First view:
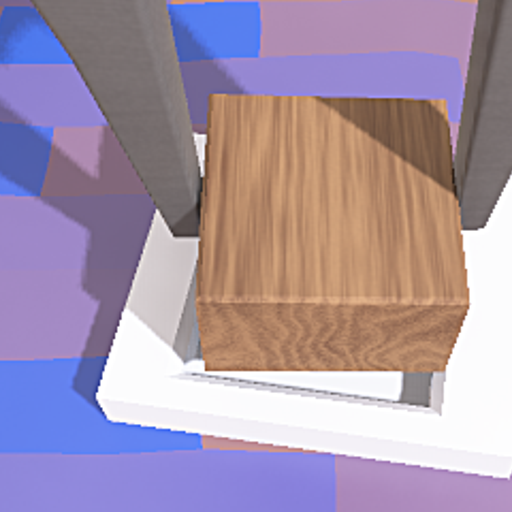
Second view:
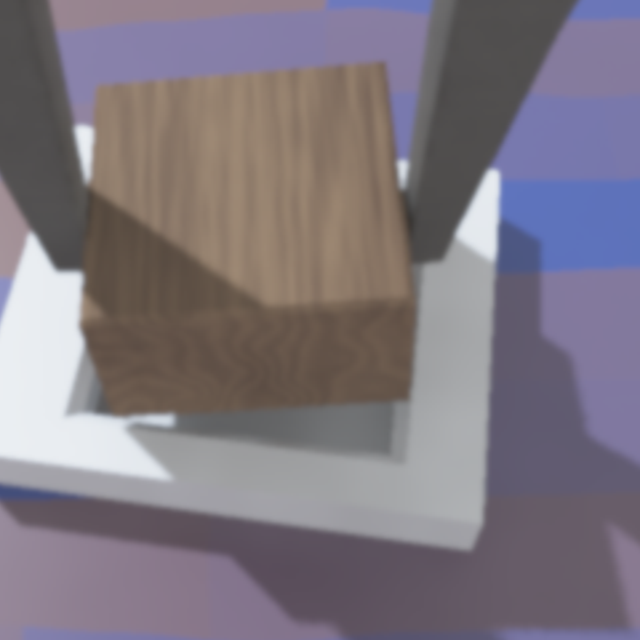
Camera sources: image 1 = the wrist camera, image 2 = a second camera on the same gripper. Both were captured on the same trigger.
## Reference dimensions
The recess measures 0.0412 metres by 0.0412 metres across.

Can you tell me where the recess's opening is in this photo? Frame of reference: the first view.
[323, 278]
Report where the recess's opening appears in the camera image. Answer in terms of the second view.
[257, 297]
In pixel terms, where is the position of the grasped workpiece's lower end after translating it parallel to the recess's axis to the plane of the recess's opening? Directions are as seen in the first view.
[323, 277]
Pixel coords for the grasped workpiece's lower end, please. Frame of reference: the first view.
[322, 272]
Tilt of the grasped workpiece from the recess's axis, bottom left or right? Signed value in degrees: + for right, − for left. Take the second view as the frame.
4
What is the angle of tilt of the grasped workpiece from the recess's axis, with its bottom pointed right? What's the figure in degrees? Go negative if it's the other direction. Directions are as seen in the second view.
4
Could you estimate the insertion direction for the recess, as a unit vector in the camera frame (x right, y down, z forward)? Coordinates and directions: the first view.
[0.02, 0.53, 0.85]
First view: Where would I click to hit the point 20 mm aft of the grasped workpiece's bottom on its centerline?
[329, 203]
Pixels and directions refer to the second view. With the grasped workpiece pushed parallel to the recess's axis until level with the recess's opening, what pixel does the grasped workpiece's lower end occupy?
[257, 298]
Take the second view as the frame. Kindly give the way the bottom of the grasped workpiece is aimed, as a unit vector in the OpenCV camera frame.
[0.10, 0.54, 0.83]
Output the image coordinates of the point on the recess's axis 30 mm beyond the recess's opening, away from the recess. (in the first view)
[318, 167]
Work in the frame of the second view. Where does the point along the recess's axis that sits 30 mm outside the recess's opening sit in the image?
[255, 157]
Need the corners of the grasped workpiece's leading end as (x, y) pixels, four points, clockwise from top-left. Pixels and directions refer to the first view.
[219, 184], [421, 188], [438, 370], [209, 368]
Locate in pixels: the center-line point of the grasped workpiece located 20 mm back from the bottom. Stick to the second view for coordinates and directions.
[244, 199]
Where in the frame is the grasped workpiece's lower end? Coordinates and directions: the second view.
[257, 291]
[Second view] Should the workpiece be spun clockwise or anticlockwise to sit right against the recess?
clockwise
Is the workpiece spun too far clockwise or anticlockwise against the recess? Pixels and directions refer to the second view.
anticlockwise
